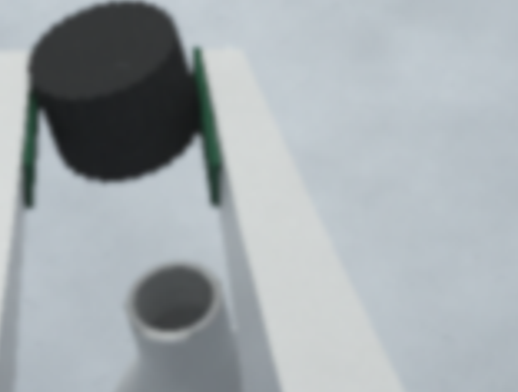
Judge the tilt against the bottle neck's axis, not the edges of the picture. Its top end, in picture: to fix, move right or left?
right
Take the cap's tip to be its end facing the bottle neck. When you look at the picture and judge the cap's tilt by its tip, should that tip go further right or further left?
The tip should go further left.
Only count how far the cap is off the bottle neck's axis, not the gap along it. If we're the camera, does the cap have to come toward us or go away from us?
toward us
